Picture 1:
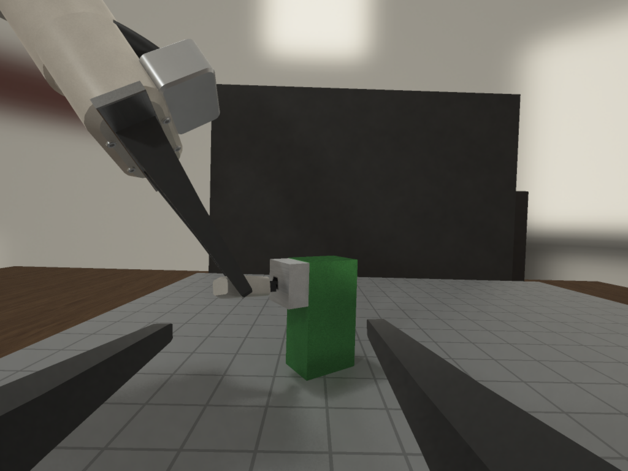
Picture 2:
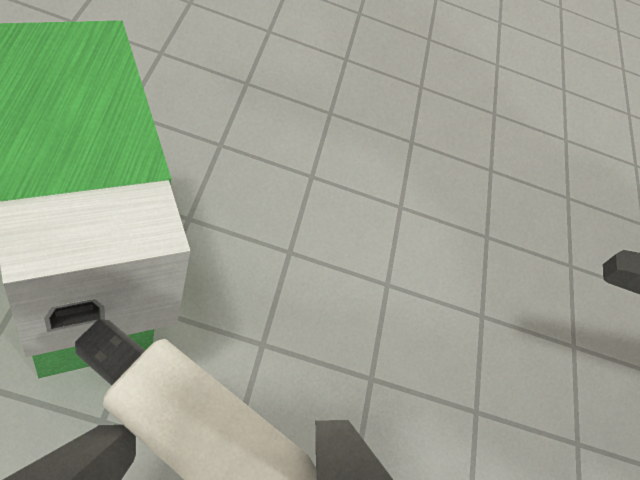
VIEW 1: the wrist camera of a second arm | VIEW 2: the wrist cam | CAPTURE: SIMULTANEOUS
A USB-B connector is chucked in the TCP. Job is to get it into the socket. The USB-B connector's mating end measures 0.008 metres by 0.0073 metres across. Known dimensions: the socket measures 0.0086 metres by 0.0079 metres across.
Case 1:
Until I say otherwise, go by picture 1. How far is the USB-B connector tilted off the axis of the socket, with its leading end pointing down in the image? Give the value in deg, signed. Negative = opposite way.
3
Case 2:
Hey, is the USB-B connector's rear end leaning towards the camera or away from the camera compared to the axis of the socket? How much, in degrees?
32° towards
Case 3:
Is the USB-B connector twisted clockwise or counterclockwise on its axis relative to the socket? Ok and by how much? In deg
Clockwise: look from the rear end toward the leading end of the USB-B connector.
16° counterclockwise
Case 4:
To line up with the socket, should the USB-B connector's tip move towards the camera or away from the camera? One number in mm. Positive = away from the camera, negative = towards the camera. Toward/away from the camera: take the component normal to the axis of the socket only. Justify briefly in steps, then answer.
Picture 1: leading end at (271, 286), socket at (275, 282)
Picture 2: leading end at (93, 337), socket at (75, 314)
Let g be the gap along the axis, d the offset away from picture 1's camera, and s the offset downward in picture 1
s ≈ 2.5 mm
In picture 1 it looks 3.0 mm out along the axis: 0.9 g + 0.44 d = 3.0
In picture 2 it looks 2.2 mm across the axis (right is positive): -0.98 d + 0.19 s = 2.2
Solving: g = 4.2 mm, d = -1.8 mm
=> 1.8
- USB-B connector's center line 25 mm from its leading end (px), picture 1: (248, 286)
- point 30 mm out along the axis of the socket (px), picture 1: (233, 286)
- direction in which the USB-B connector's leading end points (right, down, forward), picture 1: [0.42, 0.16, 0.89]
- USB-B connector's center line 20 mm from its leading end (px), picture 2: (172, 404)
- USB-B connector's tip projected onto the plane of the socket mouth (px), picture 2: (88, 316)
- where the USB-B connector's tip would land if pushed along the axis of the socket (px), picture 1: (276, 286)
